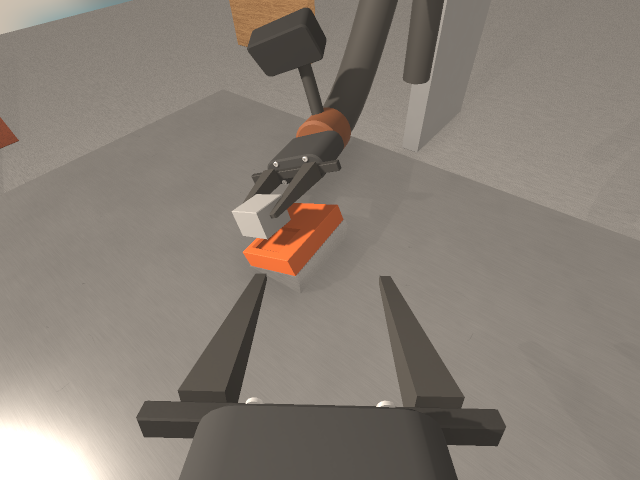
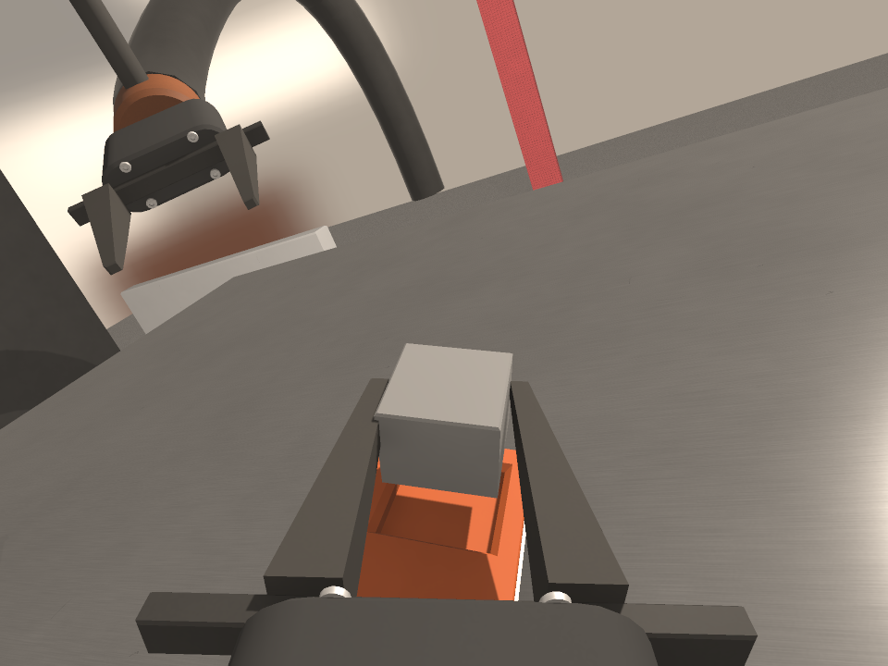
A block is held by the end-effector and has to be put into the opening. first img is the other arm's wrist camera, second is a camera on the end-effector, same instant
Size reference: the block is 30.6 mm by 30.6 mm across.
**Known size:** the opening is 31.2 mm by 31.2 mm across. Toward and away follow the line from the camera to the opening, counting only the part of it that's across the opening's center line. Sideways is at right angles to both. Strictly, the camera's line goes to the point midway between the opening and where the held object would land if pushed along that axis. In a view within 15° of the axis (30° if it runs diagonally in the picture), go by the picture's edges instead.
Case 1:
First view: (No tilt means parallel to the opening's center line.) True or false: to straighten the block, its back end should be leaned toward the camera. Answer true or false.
true

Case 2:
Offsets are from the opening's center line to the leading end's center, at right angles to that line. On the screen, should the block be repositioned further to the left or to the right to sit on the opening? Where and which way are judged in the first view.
It should be repositioned further to the right.

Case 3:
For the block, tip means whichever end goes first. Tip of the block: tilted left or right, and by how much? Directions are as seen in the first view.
Left by 6°

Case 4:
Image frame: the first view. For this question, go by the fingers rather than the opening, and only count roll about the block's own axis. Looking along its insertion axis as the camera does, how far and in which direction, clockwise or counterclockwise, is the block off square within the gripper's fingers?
It's 10° clockwise off square in the fingers.

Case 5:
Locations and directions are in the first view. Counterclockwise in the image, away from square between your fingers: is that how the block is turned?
No

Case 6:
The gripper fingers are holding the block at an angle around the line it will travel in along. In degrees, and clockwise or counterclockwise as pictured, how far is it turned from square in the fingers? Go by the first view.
10 degrees, clockwise

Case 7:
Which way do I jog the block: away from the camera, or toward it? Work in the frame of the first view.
away

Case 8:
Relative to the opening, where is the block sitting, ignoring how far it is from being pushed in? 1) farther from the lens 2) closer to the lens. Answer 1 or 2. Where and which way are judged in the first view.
2

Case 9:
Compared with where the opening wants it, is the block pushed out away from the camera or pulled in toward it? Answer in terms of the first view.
Pulled in
